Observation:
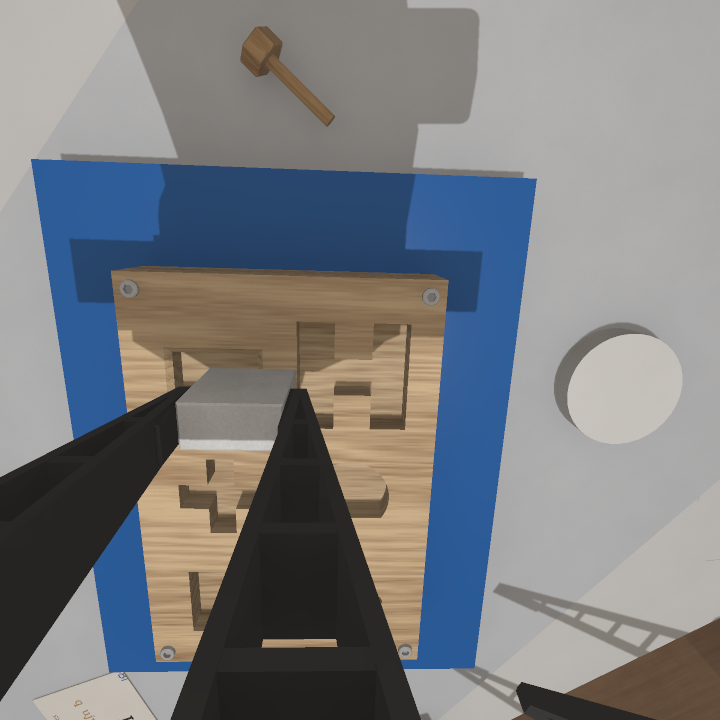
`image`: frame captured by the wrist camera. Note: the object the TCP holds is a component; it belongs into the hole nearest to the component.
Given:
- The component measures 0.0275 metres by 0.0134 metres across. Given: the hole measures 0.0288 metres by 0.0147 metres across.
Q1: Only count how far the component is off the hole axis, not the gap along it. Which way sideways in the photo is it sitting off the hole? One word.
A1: right
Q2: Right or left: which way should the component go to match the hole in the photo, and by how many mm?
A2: Left, 14.4 mm
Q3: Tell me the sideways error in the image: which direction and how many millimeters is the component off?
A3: Right, 14.4 mm
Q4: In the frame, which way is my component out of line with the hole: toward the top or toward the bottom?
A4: bottom
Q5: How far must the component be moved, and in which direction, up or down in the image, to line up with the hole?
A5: 2.5 mm up
